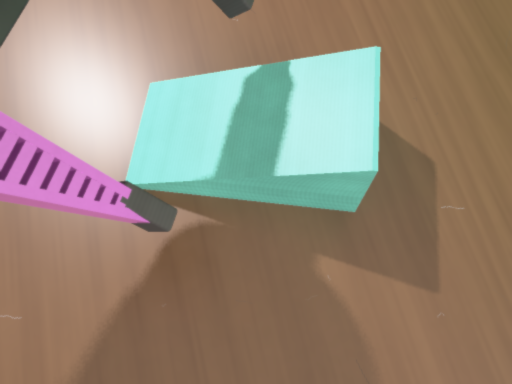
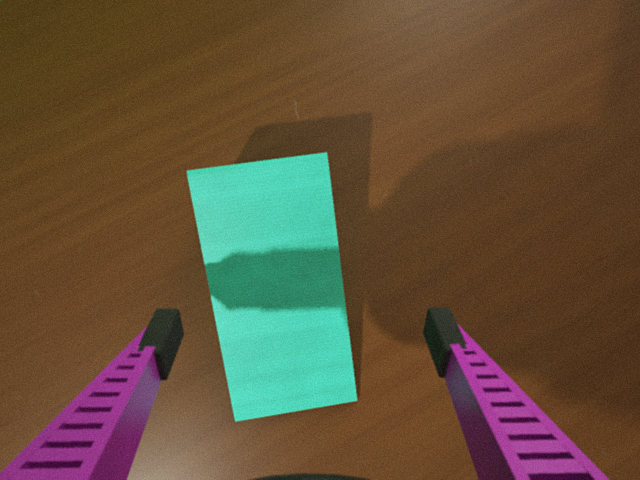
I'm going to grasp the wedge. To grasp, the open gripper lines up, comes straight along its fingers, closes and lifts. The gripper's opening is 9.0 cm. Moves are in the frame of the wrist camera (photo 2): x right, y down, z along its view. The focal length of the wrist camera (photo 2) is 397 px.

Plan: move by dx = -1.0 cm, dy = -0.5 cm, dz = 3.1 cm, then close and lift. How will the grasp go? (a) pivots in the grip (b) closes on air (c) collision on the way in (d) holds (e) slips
d

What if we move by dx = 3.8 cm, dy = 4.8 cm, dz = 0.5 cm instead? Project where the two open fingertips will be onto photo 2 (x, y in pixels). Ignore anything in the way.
(287, 445) and (519, 441)

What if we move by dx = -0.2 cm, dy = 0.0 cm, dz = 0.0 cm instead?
(176, 321) and (418, 320)
